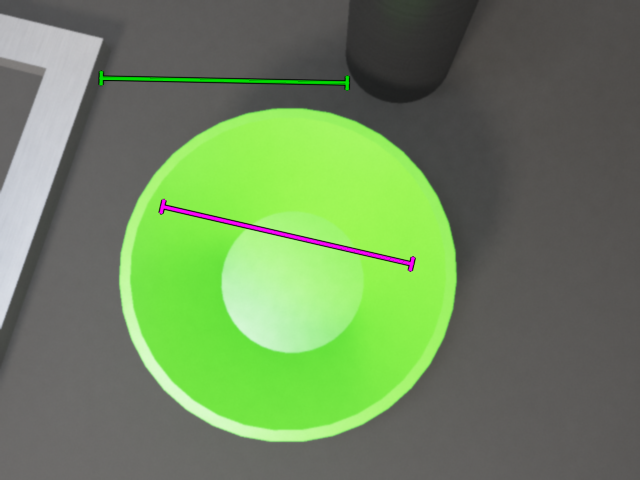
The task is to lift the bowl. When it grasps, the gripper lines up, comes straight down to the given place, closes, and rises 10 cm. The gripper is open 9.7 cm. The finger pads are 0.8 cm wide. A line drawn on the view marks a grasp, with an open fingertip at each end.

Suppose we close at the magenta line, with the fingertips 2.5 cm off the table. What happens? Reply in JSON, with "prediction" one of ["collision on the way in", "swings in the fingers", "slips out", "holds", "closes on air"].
{"prediction": "collision on the way in"}

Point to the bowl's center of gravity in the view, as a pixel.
(291, 275)
